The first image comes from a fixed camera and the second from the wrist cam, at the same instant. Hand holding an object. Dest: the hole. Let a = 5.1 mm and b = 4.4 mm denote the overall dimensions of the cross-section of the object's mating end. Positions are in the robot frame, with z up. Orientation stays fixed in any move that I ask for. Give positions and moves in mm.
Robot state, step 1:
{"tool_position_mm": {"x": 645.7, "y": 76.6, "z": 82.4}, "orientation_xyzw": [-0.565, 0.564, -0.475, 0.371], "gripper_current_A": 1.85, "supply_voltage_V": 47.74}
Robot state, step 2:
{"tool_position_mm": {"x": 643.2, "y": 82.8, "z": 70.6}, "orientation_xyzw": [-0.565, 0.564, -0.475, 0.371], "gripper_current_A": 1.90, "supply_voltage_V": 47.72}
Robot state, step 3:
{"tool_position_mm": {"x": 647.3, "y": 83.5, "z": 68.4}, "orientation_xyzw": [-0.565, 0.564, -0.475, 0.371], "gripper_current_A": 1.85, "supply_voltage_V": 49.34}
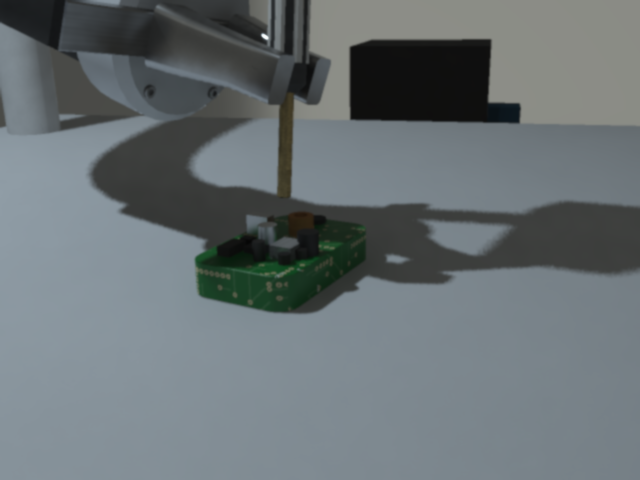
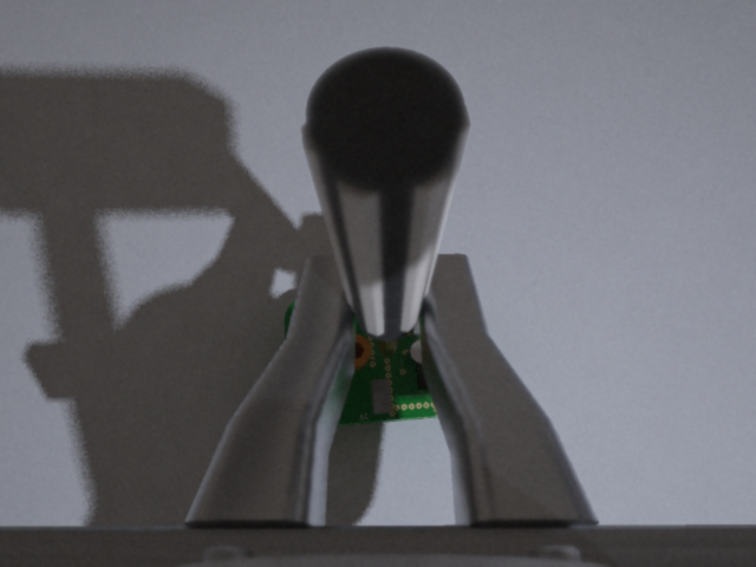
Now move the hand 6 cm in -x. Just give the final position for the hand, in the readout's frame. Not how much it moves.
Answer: {"x": 587.3, "y": 83.5, "z": 68.4}
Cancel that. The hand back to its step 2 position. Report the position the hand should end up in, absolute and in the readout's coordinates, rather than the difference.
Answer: {"x": 643.2, "y": 82.8, "z": 70.6}
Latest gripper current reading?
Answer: 1.85 A
